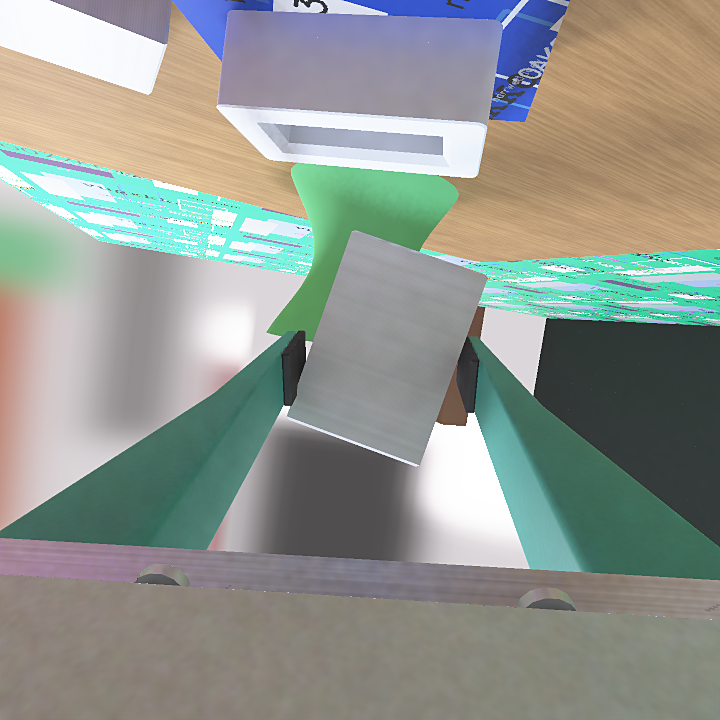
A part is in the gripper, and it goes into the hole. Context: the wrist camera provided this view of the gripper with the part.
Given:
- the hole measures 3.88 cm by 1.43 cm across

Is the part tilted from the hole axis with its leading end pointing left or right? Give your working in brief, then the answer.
Leading end at (418, 256)
50 mm back along its center line: (358, 425)
If it were straight, that would be at (392, 432)
The difference has a component of 34.8 px left
At about 3.53 px/mm, that's 34.8 / 3.53 = 9.9 mm
Its rear end leans asin(9.9 / 50) = 11° that way, so its leading end points right
Answer: right

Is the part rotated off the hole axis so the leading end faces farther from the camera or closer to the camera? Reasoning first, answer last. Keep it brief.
If it were straight, the part would be seen about 81° from end-on
It's seen about 78° from end-on
Its rear end leans 81 - 78 = 3° closer to the camera, so its leading end points farther from the camera
Answer: farther

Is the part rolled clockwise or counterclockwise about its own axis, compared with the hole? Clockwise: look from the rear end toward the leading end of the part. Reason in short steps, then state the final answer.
Across its leading end, its midline runs from (357, 235) to (481, 277)
Matched to the hole, that would run from (358, 237) to (482, 276)
So it's rolled about 5° clockwise
Answer: clockwise

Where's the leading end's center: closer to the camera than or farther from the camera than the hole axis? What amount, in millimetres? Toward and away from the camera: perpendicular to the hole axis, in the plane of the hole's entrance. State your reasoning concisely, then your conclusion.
Leading end at (418, 256), hole at (357, 145)
Gap along the axis ≈ 19.8 mm
Pushed straight in, it lands at (429, 184)
Its miss has a component of 28.4 px farther from the camera
Scale that way ≈ 1.31 px/mm
Offset = 28.4 / 1.31 = 21.7 mm
Answer: farther, 21.7 mm
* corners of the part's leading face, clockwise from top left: (355, 230), (485, 274), (477, 281), (358, 240)
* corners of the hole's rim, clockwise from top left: (267, 126), (441, 140), (441, 163), (287, 150)
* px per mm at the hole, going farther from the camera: 1.6
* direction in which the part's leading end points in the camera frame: [0.33, -0.94, -0.03]
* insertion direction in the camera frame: [0.14, -0.99, -0.07]
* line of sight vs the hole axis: 71°
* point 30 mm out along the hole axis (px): (339, 275)
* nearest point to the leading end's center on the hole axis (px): (345, 231)
